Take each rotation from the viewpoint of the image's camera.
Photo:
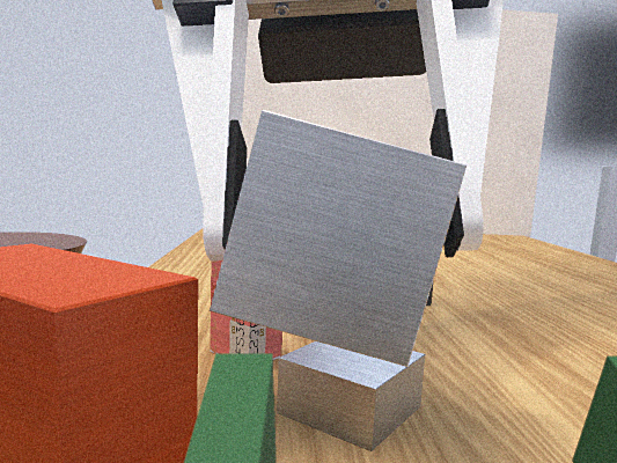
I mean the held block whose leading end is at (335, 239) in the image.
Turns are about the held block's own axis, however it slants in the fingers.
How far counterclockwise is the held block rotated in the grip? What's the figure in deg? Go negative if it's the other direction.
-17.9
